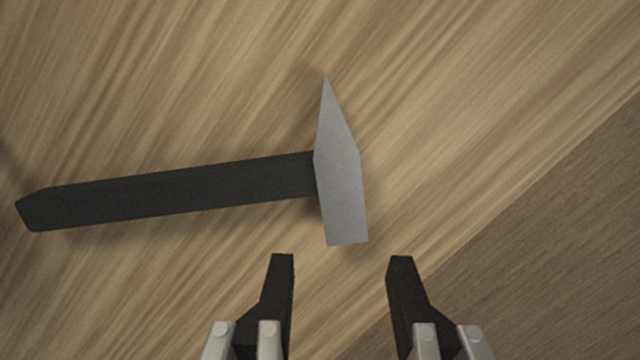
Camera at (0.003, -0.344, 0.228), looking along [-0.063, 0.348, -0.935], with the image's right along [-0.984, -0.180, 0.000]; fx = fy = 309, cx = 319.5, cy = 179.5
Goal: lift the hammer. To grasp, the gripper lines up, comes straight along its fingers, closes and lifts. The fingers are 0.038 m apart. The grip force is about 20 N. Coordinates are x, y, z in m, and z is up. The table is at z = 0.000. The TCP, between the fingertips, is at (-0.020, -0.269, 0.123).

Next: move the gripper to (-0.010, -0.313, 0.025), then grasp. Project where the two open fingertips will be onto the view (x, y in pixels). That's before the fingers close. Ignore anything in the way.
(302, 115) and (360, 116)

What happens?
It swings in the fingers, since they grip too far from its center of mass.
